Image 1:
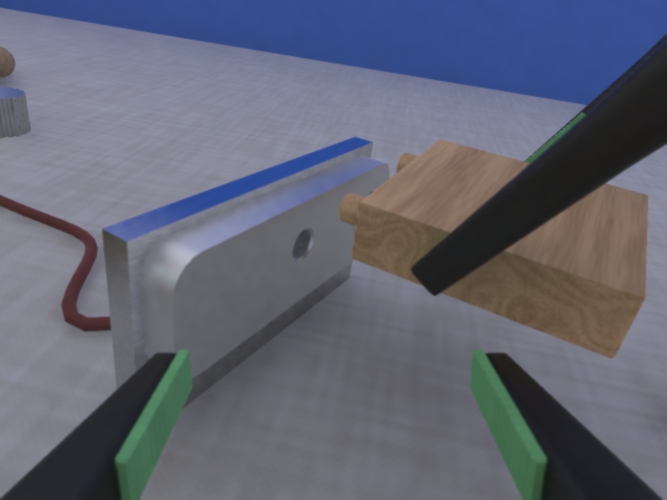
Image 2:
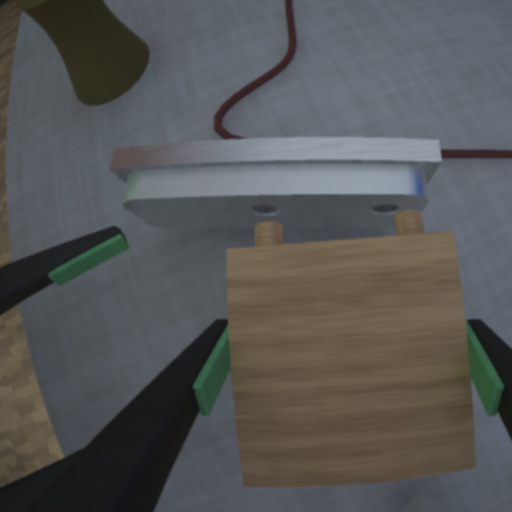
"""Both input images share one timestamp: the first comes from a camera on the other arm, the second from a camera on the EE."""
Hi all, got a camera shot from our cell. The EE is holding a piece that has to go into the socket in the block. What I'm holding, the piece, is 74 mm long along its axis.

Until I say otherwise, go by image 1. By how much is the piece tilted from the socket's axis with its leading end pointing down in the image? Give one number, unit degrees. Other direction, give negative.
1.5
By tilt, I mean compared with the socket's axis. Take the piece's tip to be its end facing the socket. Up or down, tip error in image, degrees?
Down 1.5°
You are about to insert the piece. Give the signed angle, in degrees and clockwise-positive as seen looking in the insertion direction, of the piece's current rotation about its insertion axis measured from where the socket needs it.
-3.3°
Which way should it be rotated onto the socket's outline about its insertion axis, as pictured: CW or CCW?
CW
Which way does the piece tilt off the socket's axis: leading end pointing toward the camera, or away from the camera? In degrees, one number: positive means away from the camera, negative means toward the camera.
-3.0
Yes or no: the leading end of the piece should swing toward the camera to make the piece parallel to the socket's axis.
no
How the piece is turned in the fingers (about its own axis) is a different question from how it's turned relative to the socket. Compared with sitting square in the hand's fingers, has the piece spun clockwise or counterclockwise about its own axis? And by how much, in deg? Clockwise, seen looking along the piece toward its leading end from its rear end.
0.0 deg
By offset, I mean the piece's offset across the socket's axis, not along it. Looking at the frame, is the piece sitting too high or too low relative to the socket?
Too high
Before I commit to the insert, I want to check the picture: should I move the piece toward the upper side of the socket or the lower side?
Move it toward the lower side in the picture.
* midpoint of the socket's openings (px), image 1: x=339, y=223
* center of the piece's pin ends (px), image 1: x=375, y=183
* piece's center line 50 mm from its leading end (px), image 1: x=539, y=235
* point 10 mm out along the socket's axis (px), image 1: x=366, y=233
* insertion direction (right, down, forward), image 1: [-0.84, -0.35, 0.41]
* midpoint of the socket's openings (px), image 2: x=325, y=210
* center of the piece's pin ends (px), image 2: x=338, y=219
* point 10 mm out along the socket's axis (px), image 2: x=325, y=238
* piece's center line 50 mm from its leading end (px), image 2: x=352, y=394
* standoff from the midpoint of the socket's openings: 8.3 mm
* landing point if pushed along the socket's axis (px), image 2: x=337, y=192
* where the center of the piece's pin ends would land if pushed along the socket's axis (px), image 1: x=352, y=175
